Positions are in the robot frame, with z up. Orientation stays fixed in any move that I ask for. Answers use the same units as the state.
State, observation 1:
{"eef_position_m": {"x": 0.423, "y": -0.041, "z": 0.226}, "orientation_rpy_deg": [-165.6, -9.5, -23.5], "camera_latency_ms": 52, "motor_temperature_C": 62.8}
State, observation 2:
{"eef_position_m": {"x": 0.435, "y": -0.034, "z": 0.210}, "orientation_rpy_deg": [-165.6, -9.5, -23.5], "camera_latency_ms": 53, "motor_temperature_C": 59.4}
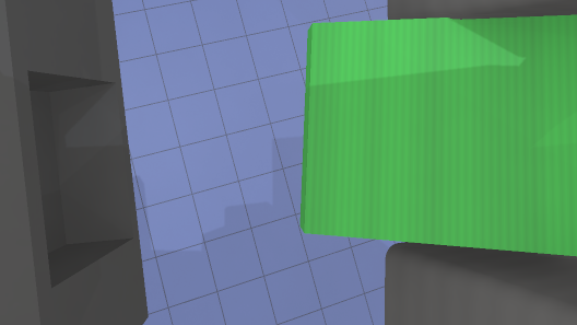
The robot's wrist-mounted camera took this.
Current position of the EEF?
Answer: {"x": 0.435, "y": -0.034, "z": 0.210}
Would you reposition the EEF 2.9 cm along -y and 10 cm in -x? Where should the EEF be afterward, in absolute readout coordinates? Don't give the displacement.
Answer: {"x": 0.335, "y": -0.063, "z": 0.210}
